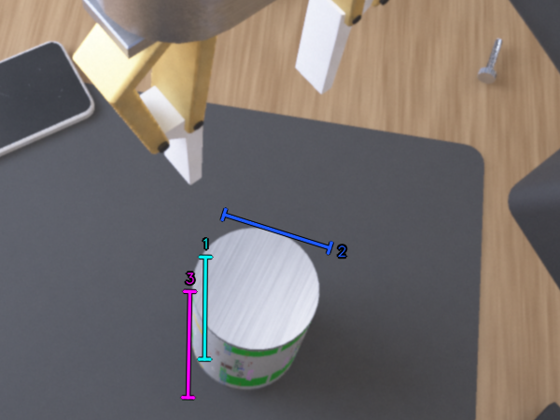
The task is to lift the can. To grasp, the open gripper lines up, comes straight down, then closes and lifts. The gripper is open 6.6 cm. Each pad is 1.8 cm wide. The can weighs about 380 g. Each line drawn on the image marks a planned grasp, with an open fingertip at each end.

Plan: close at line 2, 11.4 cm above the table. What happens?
The fingers miss it, and close on air.
